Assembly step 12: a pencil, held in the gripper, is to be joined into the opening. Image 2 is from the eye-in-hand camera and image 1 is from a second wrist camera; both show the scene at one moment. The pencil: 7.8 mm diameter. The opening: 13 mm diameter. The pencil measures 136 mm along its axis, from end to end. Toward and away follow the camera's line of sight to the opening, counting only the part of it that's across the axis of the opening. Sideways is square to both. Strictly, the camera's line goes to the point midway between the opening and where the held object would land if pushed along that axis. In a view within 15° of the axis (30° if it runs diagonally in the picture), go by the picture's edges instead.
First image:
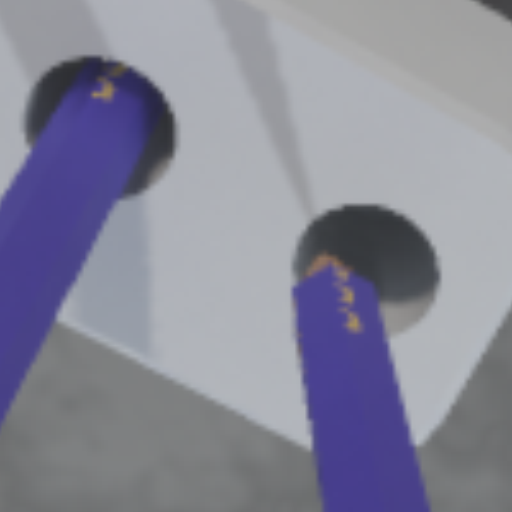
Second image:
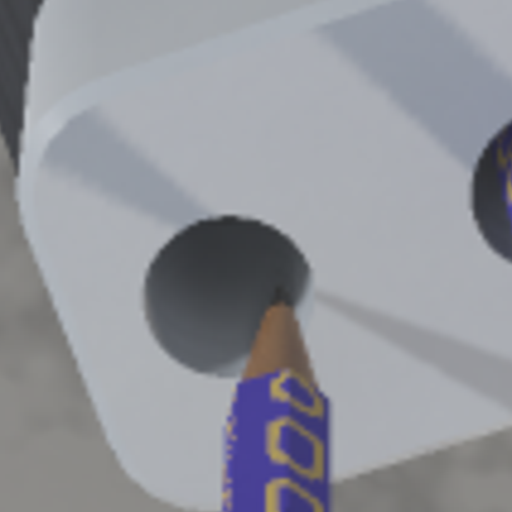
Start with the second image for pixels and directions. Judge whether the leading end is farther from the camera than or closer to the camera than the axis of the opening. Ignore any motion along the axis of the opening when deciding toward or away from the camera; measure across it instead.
Closer
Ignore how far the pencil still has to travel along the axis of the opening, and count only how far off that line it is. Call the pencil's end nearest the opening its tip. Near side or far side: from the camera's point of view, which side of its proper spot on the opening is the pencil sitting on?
Near side
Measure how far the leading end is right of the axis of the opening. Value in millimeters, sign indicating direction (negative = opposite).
4
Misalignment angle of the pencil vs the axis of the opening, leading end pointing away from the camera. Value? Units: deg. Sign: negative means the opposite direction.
-9
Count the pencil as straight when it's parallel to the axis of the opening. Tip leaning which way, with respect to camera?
Toward the camera.
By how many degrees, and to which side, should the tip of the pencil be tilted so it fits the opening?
4° to the left
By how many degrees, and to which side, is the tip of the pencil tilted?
4° to the right
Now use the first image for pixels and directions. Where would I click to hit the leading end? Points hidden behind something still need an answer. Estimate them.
(323, 254)
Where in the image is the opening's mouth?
(366, 272)
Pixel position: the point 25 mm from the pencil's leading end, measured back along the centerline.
(340, 337)
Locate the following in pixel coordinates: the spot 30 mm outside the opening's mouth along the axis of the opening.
(331, 399)
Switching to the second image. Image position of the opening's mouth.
(228, 298)
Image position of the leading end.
(281, 288)
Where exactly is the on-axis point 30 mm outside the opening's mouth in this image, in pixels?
(239, 472)
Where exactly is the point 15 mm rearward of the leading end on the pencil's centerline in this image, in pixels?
(278, 401)
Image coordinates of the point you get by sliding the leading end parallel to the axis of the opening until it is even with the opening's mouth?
(281, 281)
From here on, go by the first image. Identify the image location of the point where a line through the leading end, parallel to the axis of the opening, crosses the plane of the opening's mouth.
(324, 249)
